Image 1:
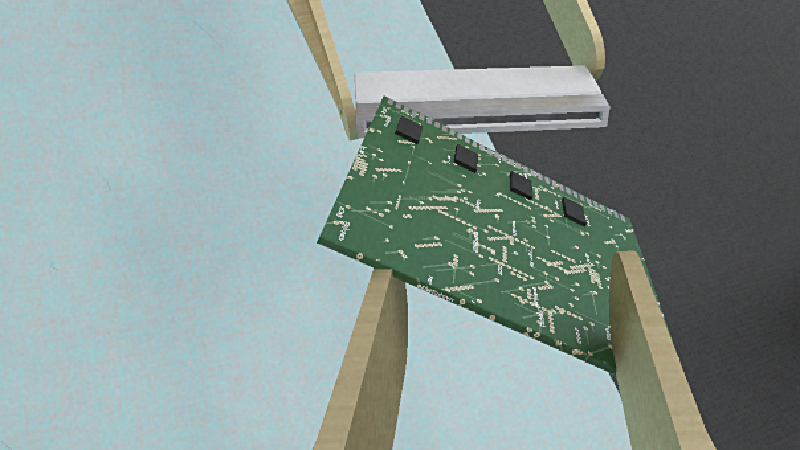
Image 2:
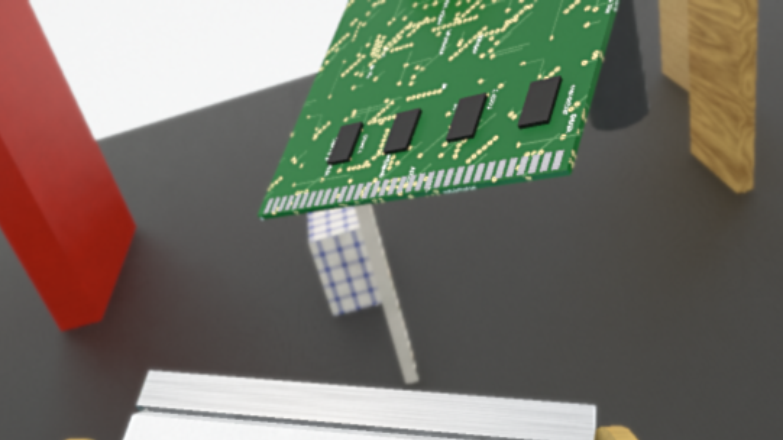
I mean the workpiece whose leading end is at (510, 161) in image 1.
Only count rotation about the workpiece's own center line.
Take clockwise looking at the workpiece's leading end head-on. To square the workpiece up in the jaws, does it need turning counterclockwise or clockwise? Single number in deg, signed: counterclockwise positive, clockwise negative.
-30
